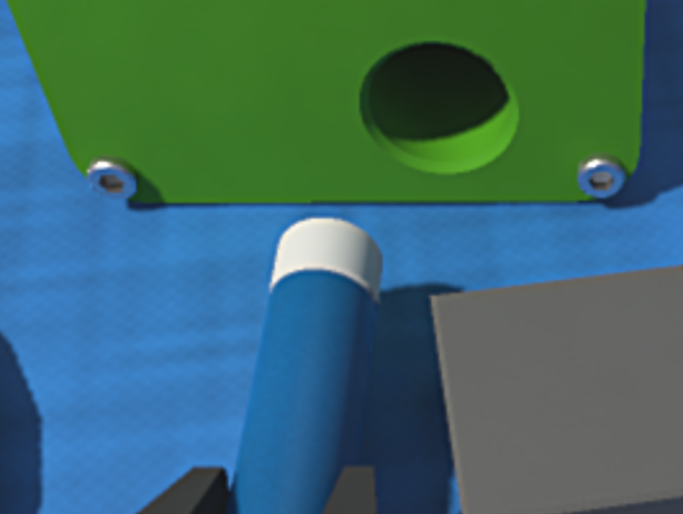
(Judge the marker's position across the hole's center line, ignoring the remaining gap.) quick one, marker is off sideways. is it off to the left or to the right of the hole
to the left
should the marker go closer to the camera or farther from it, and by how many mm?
closer to the camera, 6.9 mm
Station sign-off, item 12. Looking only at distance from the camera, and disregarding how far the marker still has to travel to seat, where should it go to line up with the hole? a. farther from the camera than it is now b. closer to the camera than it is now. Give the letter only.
b
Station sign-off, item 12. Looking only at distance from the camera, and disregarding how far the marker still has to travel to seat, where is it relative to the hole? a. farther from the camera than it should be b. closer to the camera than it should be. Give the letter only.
a
